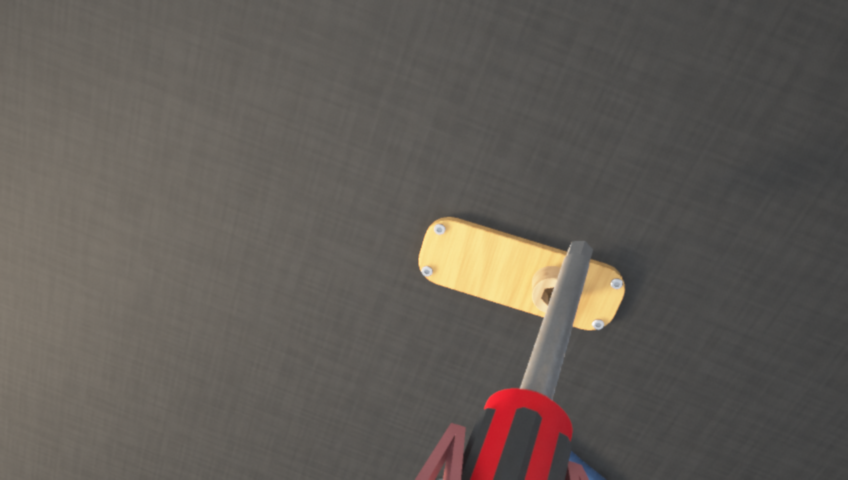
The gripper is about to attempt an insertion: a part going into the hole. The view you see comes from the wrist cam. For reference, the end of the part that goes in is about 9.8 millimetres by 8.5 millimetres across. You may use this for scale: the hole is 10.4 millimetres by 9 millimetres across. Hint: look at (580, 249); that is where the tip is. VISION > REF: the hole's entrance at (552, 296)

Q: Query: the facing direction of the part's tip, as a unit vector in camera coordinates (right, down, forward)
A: [0.36, -0.54, 0.76]
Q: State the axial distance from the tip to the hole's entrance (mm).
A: 14.4 mm
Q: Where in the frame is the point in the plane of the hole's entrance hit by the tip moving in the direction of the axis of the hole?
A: (577, 235)
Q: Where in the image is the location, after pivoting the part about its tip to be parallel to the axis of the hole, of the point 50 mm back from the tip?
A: (593, 313)
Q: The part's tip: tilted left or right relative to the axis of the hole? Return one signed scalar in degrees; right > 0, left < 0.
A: 15
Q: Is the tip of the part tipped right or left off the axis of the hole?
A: Right
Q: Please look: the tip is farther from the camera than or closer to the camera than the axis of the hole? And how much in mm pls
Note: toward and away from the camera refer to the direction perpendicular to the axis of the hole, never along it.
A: Closer, 27.3 mm
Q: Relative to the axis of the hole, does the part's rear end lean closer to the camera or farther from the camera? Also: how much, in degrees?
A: Farther, 9 degrees
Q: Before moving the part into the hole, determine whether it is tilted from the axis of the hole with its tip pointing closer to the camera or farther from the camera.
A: Closer
